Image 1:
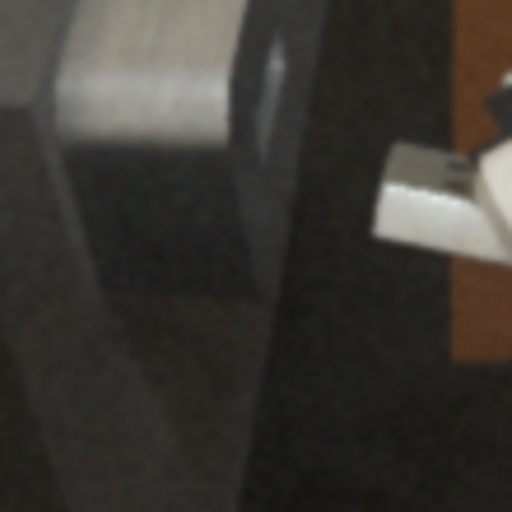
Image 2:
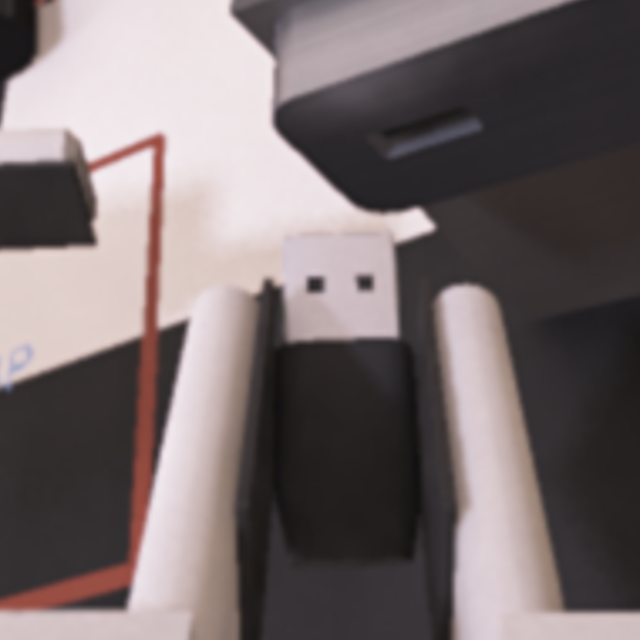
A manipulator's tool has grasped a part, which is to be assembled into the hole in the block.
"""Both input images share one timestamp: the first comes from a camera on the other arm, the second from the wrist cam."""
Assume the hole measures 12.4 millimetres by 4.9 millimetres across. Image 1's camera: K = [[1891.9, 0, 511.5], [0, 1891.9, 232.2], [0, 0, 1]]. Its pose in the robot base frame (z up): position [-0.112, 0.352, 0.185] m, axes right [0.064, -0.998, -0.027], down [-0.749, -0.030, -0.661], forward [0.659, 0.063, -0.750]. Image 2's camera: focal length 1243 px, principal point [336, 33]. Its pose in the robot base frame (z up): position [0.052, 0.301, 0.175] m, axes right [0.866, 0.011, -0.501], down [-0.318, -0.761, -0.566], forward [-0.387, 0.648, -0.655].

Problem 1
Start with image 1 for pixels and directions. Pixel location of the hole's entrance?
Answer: [270, 95]

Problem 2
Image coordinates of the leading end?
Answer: [382, 186]

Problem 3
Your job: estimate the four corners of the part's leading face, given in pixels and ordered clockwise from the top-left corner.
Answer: [394, 140], [383, 189], [370, 236], [381, 183]

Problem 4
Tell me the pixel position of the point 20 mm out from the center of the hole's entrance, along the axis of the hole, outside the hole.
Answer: [502, 101]

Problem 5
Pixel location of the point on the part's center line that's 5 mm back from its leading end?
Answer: [442, 199]

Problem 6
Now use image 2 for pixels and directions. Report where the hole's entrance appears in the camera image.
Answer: [424, 132]

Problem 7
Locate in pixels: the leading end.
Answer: [338, 239]

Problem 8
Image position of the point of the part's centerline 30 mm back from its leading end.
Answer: [350, 531]

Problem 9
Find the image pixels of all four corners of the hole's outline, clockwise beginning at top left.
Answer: [365, 137], [464, 104], [484, 128], [386, 159]

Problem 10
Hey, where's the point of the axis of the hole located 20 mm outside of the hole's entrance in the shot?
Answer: [431, 291]

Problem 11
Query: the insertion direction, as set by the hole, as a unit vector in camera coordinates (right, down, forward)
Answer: [0.01, -0.76, 0.65]

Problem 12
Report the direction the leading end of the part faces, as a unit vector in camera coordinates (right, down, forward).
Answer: [-0.04, -0.88, 0.48]

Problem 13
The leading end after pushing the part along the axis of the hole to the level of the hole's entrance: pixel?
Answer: [339, 157]

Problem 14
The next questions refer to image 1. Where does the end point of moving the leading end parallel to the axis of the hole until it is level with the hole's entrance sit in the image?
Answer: [250, 183]

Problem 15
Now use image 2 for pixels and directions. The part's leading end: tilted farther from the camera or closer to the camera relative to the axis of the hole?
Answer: Closer

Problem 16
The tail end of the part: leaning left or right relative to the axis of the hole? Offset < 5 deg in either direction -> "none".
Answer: none

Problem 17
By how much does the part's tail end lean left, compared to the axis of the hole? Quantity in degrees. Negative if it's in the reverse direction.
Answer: -2.4

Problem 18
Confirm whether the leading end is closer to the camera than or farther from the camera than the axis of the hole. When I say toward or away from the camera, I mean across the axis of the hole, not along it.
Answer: Farther

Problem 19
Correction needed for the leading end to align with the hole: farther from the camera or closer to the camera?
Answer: Closer

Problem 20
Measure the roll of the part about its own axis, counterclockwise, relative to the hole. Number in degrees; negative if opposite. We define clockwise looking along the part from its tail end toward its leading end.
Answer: -29.7

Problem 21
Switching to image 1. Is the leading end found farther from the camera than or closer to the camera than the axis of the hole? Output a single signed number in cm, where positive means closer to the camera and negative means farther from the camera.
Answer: 0.8

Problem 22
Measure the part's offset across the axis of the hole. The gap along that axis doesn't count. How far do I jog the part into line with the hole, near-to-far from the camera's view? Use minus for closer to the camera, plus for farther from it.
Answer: +8 mm

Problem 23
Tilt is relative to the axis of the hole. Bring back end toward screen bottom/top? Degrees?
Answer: Toward screen top, 10.8°
